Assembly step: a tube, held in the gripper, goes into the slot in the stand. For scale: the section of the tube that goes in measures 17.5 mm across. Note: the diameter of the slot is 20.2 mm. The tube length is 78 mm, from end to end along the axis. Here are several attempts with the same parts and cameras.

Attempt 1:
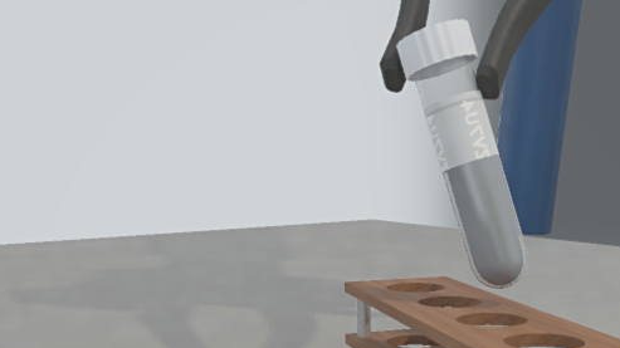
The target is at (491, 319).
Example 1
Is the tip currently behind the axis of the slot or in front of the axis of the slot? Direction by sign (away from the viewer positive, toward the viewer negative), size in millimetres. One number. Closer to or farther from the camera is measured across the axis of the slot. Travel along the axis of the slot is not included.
20
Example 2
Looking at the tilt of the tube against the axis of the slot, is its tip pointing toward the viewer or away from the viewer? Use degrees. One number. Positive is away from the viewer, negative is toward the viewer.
-5
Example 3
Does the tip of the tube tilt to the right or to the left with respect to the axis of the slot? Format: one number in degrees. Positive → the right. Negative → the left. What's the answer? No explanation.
18
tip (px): (506, 287)

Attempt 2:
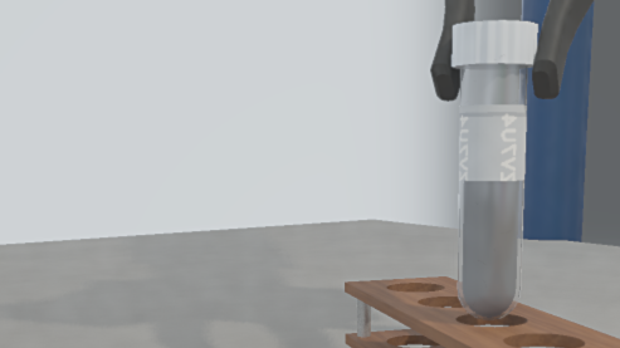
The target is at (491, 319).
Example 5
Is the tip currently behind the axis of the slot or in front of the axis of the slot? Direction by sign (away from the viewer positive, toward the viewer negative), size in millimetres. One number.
-3
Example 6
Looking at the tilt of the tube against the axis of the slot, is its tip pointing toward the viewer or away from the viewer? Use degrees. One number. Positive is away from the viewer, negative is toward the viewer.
0
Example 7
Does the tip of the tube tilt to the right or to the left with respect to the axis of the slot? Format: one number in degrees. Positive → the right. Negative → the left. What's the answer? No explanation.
0
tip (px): (488, 319)

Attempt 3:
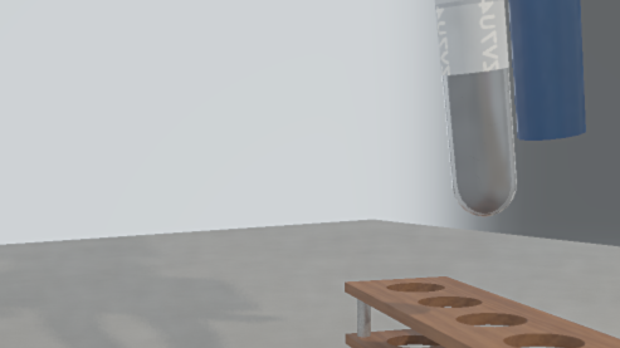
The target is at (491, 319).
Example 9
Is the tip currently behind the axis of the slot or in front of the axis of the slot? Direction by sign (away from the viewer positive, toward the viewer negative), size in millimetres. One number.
1
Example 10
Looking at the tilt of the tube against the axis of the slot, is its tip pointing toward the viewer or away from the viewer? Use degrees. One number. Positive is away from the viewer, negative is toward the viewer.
7
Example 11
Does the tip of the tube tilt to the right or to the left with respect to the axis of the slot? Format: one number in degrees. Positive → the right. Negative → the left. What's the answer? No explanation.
6
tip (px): (486, 215)

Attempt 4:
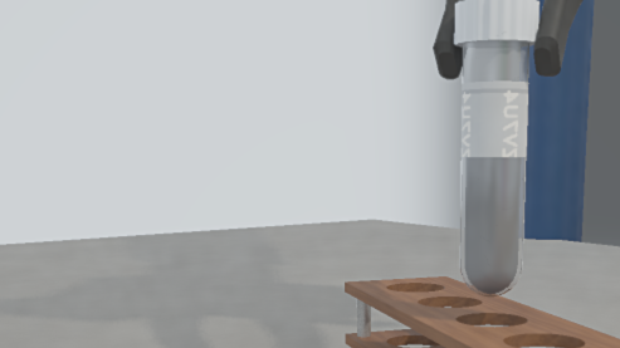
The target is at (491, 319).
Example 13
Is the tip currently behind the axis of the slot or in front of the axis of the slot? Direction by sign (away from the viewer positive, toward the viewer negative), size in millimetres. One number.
1
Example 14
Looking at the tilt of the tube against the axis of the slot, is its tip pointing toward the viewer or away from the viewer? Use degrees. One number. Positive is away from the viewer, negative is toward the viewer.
0
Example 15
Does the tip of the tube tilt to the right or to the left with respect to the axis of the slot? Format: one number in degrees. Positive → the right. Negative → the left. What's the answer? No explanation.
0
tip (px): (490, 295)

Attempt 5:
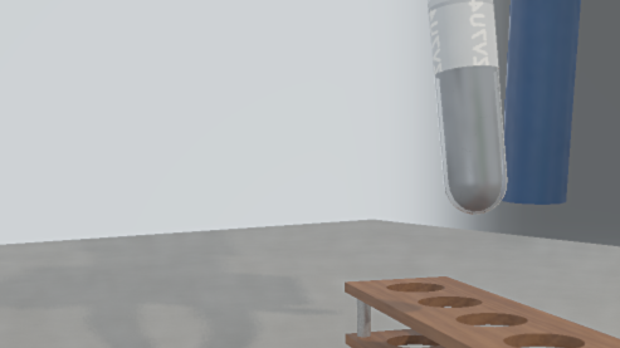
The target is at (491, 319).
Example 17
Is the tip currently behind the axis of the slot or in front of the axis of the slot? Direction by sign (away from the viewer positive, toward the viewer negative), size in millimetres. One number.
2
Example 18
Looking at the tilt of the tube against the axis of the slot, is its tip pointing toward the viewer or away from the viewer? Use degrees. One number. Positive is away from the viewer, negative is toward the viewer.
-6
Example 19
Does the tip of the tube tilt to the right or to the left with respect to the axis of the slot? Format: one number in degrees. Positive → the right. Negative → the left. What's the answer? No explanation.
6
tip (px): (478, 213)

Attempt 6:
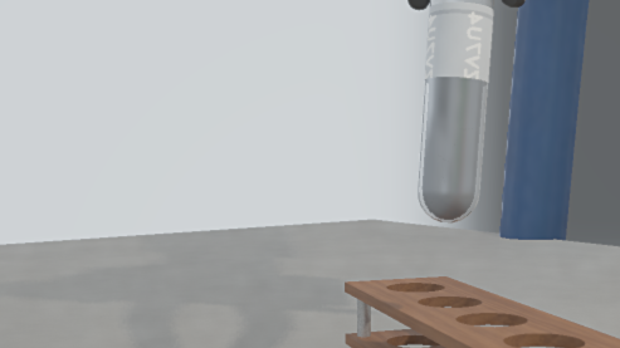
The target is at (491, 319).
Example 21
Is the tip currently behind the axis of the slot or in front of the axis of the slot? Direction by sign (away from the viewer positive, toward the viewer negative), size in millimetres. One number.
4
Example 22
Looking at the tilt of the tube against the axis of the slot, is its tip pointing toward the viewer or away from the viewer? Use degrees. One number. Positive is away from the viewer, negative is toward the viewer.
-6
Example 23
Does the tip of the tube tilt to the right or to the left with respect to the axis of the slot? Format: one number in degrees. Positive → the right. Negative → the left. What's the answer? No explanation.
-3
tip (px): (446, 222)
